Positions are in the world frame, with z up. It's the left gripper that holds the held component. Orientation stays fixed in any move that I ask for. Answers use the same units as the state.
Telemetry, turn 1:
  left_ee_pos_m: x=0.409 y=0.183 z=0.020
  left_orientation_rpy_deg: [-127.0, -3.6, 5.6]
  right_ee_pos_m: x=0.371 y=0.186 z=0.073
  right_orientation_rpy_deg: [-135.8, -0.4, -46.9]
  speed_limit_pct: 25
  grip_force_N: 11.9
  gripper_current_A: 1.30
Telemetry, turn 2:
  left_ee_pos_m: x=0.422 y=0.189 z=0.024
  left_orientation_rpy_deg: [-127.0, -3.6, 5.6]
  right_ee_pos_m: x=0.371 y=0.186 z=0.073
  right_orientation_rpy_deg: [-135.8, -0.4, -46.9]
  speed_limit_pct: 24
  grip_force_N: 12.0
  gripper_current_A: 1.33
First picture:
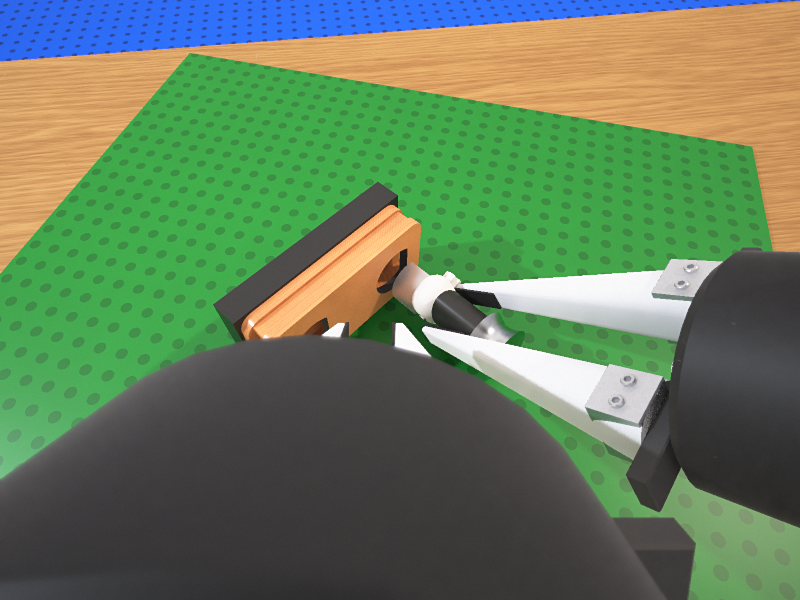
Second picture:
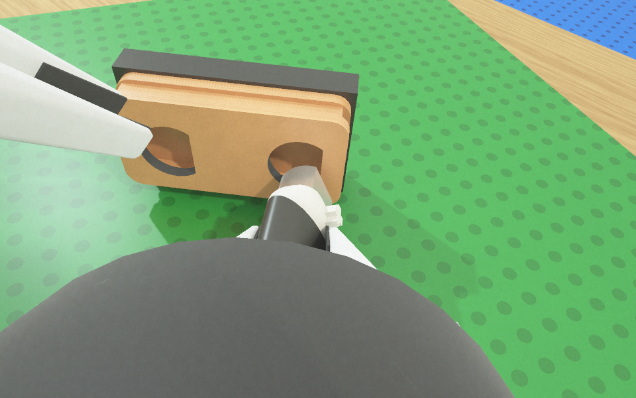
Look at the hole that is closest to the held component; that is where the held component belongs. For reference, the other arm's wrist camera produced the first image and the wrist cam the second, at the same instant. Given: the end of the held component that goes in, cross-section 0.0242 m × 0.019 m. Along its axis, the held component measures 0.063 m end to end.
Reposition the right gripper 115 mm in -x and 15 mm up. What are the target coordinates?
x=0.256 y=0.186 z=0.088
